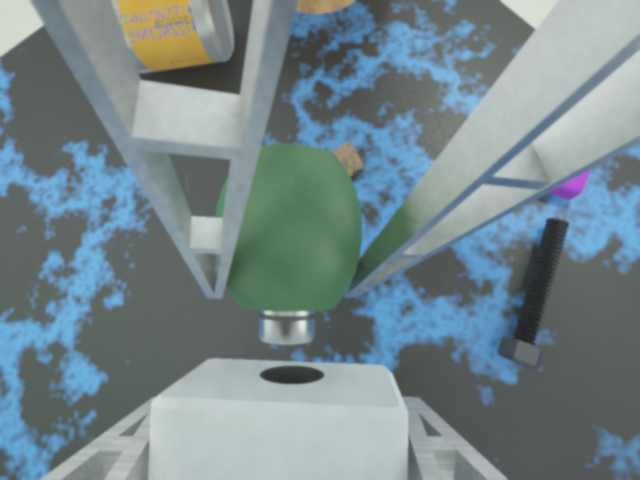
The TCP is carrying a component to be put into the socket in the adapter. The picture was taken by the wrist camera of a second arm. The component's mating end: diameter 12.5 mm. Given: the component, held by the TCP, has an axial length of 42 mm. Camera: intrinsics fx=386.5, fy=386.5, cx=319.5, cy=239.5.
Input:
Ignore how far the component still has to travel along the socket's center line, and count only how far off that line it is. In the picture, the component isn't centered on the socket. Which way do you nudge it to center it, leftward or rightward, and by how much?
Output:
Rightward, 1.4 mm

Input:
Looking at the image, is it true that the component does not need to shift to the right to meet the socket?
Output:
No

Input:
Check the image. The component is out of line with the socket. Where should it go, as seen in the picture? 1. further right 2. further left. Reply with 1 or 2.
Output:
1
